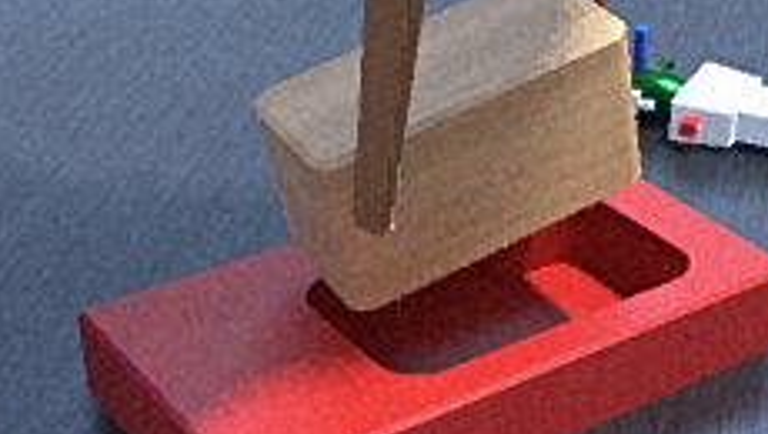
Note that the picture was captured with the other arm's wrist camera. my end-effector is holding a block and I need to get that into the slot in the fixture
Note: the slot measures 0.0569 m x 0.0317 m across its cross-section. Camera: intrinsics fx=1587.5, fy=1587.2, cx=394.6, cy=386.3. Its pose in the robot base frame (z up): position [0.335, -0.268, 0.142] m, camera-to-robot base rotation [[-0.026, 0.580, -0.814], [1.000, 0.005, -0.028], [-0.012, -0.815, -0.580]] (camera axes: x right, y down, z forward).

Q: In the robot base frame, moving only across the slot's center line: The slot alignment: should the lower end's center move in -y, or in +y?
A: +y
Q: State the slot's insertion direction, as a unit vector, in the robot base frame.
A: [0.00, 0.00, -1.00]
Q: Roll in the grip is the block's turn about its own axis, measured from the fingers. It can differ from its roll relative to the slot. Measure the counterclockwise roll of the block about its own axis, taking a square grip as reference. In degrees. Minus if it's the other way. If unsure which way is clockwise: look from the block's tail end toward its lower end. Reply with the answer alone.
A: -30
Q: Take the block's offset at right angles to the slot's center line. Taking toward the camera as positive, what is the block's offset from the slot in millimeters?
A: -4.1 mm
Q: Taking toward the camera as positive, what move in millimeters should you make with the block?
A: 4.1 mm
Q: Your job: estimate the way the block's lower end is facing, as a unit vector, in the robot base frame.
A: [-0.12, 0.17, -0.98]
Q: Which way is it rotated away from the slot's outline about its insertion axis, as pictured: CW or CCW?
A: CW
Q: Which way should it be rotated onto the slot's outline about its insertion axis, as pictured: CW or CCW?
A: CCW
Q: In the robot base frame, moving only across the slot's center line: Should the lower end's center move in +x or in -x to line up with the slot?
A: +x
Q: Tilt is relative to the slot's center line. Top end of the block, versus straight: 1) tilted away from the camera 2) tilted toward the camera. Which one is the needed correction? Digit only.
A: 1
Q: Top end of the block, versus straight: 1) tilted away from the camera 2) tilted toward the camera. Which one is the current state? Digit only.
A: 2
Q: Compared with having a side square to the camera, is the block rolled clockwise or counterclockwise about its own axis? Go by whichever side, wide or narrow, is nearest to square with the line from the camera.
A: Counterclockwise
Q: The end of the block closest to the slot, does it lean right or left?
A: It leans right.
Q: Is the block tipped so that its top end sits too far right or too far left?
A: left
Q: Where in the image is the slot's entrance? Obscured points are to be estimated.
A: [500, 277]
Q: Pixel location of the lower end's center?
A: [467, 211]
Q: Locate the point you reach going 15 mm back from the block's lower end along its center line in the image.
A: [450, 128]
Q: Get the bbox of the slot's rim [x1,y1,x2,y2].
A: [287, 186, 709, 387]
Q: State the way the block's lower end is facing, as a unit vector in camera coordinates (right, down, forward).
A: [0.19, 0.73, 0.66]
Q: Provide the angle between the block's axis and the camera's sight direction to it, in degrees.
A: 54
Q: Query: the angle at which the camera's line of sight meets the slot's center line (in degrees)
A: 59
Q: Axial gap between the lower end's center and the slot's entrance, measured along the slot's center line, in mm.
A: 9.2 mm
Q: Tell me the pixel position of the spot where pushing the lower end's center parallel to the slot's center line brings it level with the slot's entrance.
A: [466, 262]
